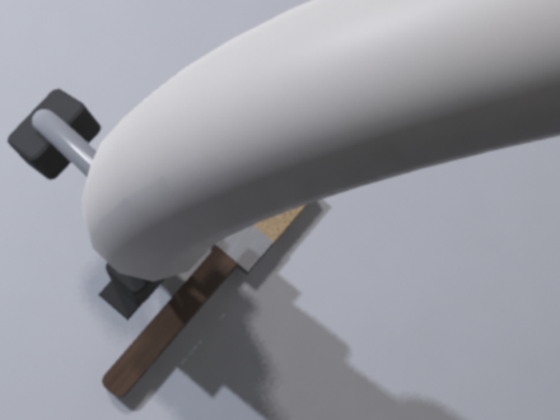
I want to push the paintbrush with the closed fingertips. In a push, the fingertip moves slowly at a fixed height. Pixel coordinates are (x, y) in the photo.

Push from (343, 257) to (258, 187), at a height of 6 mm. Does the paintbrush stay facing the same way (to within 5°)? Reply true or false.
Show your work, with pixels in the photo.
In the photo, it goes mostly left.
The center of mass is at (218, 265).
The push's line passes above the center of mass.
Pushing left, above the center of mass, turns it counterclockwise.
Answer: false
